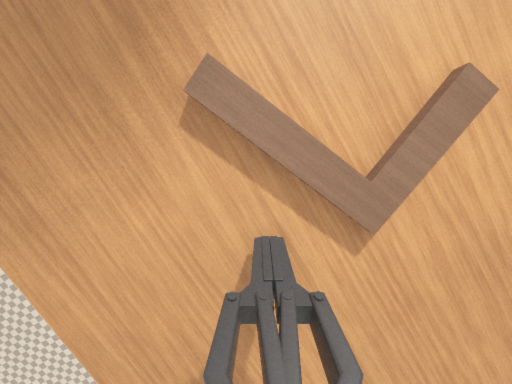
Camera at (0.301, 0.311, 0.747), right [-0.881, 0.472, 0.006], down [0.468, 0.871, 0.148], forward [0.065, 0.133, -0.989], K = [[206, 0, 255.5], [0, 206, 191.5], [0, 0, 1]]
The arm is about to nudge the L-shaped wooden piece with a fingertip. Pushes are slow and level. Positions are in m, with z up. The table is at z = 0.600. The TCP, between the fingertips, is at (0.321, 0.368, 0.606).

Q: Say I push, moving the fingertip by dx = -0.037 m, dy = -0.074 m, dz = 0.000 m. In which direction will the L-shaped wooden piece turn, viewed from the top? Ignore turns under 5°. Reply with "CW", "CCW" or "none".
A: CW

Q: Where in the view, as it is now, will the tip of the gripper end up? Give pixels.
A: (266, 124)

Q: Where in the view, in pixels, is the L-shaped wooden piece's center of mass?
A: (342, 145)

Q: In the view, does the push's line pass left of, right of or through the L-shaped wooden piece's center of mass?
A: Left of it

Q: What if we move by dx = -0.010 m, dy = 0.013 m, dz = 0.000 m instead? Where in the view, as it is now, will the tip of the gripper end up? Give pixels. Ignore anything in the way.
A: (290, 253)
